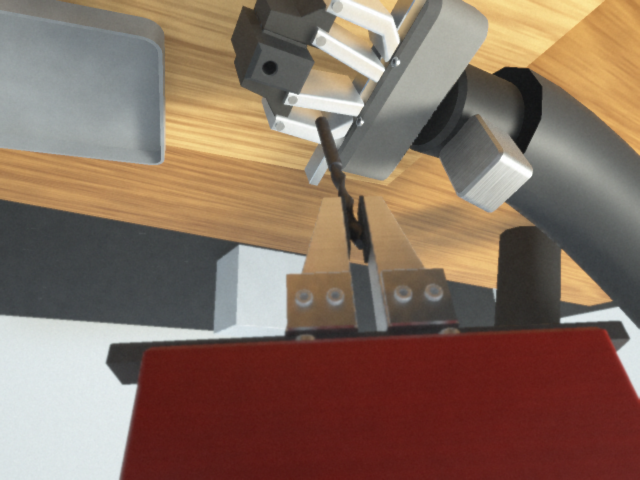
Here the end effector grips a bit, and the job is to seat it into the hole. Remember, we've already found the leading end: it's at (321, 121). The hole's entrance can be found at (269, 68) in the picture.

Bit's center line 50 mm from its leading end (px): (347, 205)
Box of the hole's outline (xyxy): [262, 61, 276, 75]
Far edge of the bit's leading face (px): (322, 125)
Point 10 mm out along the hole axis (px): (275, 81)
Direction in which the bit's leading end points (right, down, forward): [-0.17, -0.72, 0.67]
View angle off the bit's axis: 34°
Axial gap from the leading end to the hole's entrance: 24.1 mm
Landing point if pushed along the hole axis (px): (305, 89)
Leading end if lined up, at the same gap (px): (283, 100)
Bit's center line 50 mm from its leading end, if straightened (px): (362, 206)
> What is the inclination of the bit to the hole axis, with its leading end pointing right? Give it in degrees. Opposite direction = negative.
5
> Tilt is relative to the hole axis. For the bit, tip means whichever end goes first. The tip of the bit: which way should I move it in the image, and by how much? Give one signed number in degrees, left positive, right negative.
5°
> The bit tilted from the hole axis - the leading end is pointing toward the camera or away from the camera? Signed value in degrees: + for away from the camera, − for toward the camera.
4
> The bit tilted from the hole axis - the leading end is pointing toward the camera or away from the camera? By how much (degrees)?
Away, 4°
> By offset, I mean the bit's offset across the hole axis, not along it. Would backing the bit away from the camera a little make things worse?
Yes
